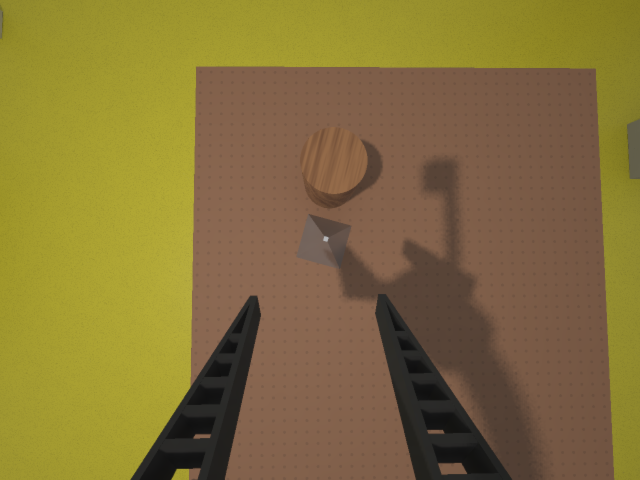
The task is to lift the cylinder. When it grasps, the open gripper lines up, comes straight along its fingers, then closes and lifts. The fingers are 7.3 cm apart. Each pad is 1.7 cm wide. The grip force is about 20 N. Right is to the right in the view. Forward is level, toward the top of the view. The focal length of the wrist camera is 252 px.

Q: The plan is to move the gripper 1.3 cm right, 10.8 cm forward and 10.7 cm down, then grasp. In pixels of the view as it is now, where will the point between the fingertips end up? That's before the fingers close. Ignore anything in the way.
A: (330, 180)

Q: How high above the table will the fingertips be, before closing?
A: 5.6 cm

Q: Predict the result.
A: It's held firmly, and lifts cleanly.
